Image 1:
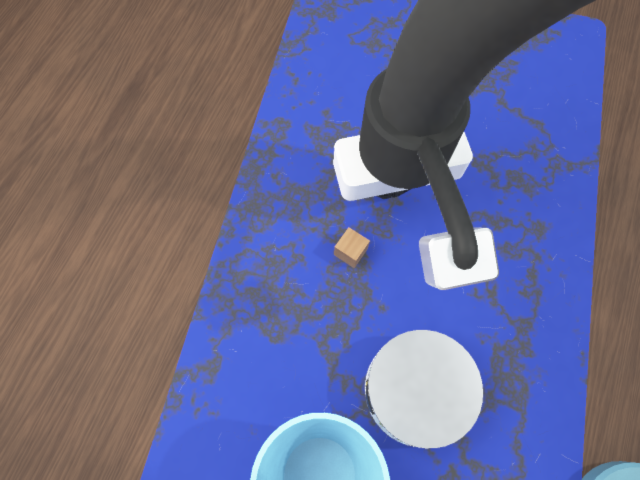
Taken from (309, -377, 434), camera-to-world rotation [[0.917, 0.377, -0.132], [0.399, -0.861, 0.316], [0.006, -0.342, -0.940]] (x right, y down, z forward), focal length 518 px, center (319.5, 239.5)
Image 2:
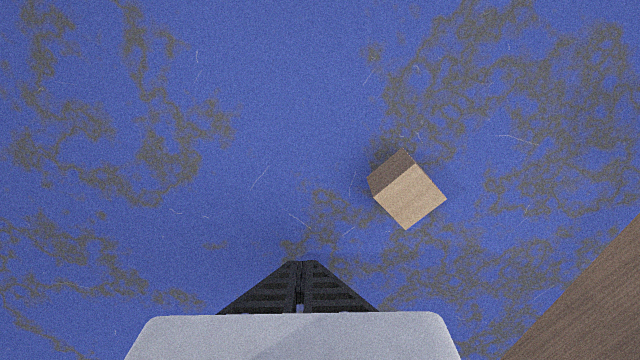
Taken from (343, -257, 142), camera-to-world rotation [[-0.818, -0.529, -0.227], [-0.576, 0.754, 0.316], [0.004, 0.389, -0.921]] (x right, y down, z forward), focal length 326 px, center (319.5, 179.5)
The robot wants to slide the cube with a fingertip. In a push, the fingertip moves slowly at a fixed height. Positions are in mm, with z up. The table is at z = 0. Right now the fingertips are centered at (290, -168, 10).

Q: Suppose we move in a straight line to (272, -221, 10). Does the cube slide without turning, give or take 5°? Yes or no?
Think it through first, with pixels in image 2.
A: The push goes from (302, 267) to (399, 208).
In image 2, it goes mostly right.
The center of mass is at (403, 187).
The push's line passes below the center of mass.
Pushing right, below the center of mass, turns it counterclockwise.
Answer: No

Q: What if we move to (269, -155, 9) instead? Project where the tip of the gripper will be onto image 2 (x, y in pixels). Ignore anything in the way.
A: (320, 301)

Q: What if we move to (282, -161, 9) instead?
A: (308, 284)
